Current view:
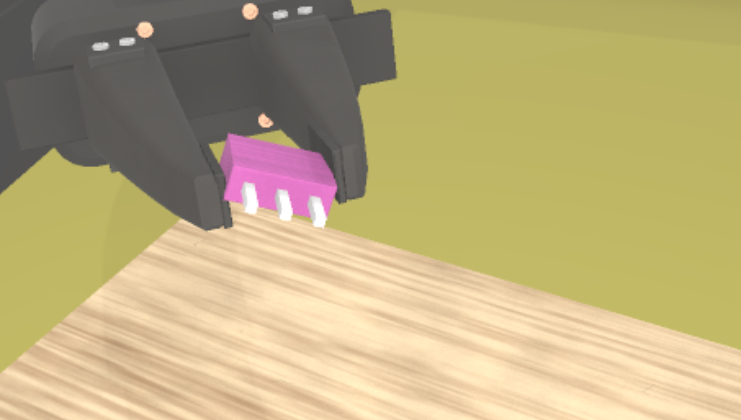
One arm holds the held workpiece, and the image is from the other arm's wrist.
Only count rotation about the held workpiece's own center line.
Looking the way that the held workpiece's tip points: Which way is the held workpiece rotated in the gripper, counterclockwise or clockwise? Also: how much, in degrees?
counterclockwise, 22°
